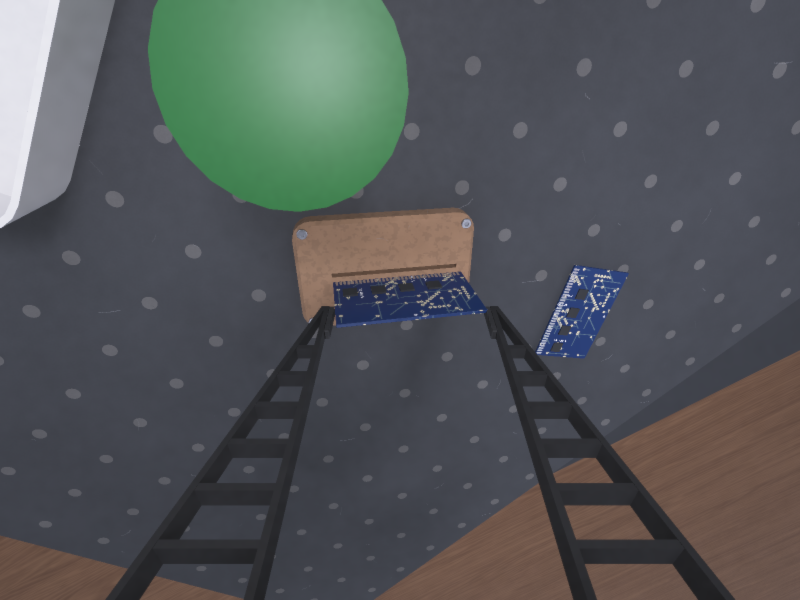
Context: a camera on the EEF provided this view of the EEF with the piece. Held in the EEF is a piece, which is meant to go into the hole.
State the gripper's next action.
It's lined up and straight, so guide it straight in.
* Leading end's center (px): (398, 277)
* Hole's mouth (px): (395, 270)
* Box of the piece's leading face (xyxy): [335, 271, 458, 284]
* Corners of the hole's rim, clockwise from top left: (332, 273), (455, 263), (454, 267), (333, 277)
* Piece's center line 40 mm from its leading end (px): (413, 318)
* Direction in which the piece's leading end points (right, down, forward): [-0.17, -0.49, 0.85]
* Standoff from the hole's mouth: 10 mm
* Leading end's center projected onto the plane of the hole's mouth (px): (395, 270)
